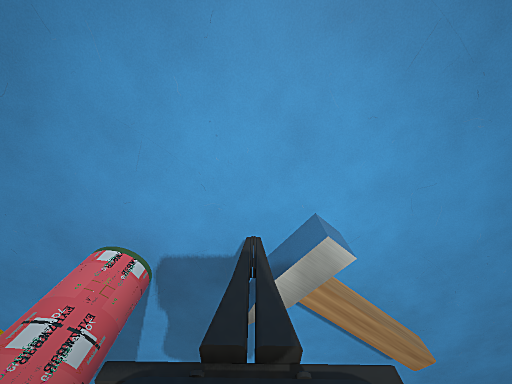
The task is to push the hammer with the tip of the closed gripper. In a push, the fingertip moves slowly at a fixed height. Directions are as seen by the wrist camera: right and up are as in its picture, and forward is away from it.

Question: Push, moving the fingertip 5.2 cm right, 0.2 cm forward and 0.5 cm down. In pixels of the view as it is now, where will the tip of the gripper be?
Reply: (322, 246)

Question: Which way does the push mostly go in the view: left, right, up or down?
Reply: right

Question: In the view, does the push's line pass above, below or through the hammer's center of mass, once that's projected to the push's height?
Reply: Above it

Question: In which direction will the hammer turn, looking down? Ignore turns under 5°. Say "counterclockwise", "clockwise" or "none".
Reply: clockwise

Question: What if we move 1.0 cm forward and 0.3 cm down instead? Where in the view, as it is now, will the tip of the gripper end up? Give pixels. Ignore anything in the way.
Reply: (253, 241)

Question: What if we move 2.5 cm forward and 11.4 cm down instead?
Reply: (253, 363)

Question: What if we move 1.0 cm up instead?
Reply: (253, 227)
